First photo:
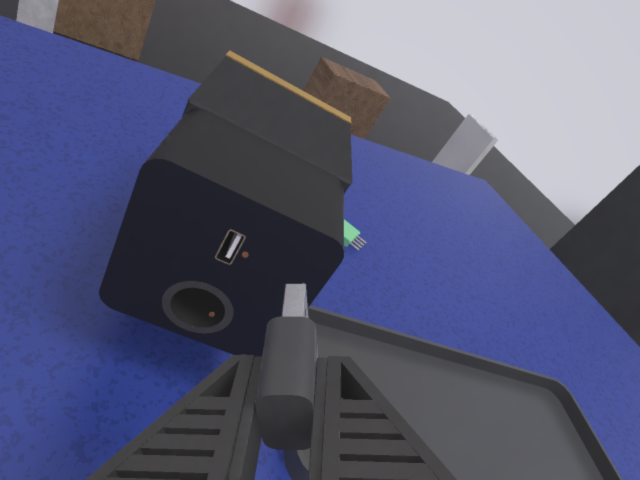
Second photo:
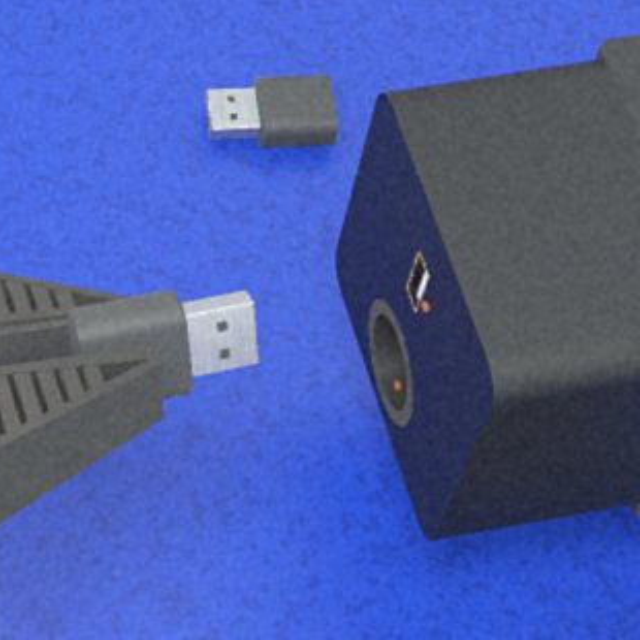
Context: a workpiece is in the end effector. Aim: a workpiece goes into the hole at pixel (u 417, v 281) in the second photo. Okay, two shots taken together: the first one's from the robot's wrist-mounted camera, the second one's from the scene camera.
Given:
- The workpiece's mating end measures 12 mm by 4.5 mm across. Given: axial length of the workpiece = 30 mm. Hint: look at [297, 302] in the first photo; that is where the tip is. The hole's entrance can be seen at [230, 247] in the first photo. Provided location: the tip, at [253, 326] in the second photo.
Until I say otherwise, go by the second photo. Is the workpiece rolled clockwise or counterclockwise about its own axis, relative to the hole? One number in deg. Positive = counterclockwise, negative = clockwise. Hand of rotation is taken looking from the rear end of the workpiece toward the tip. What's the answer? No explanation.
+30

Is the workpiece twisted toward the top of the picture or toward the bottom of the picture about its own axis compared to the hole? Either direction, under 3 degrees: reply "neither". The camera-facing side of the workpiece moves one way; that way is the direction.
Up

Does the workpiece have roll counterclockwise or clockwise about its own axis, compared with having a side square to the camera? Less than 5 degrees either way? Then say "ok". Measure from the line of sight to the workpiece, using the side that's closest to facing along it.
Clockwise

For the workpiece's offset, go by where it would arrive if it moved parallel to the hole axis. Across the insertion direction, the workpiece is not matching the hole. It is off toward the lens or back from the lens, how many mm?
Toward the lens, 27.7 mm.

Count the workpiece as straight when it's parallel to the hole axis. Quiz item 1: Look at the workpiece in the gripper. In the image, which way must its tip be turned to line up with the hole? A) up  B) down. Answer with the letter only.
B

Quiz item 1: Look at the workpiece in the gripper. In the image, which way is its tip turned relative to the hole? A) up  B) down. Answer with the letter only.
A
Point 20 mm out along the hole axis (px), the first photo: [215, 289]
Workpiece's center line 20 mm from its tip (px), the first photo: [290, 376]
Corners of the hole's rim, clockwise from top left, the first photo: [230, 230], [244, 236], [229, 264], [215, 257]
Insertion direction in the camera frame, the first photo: [0.04, -0.58, 0.82]
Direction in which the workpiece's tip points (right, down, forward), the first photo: [0.02, -0.60, 0.80]
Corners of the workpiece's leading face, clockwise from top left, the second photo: [246, 289], [254, 302], [259, 364], [251, 350]
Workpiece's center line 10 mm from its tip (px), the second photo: [195, 338]
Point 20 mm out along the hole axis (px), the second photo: [311, 299]
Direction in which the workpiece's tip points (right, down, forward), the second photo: [0.98, -0.19, 0.10]
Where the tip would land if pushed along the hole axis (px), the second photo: [470, 290]
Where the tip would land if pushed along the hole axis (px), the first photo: [308, 215]
